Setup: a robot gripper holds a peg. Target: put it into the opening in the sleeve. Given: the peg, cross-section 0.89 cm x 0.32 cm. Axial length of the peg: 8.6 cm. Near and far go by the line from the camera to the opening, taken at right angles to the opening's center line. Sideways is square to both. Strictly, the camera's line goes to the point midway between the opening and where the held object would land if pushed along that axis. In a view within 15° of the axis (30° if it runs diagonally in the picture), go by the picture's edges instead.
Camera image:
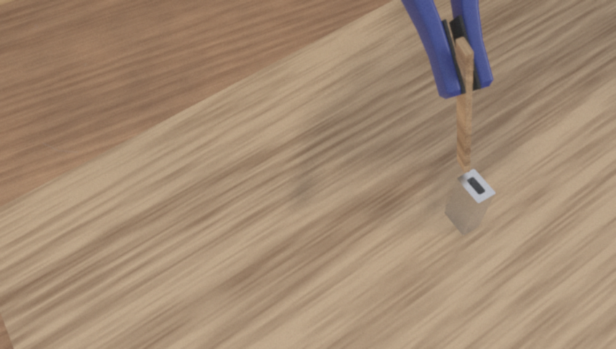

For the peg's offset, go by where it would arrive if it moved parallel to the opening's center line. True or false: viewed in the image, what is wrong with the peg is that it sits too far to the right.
False

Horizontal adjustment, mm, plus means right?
9 mm

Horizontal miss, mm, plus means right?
-9 mm

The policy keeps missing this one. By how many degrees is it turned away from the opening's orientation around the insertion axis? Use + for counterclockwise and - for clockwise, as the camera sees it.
-13°

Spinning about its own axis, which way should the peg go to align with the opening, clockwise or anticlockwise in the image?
It should go anticlockwise.

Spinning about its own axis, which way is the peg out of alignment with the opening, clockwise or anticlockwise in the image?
It's out clockwise.

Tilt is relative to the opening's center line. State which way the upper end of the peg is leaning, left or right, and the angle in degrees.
Left, 9 degrees

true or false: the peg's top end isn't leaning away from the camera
true

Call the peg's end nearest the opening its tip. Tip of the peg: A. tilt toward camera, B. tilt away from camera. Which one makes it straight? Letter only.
A

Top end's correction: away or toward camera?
away

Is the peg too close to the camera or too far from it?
Too far
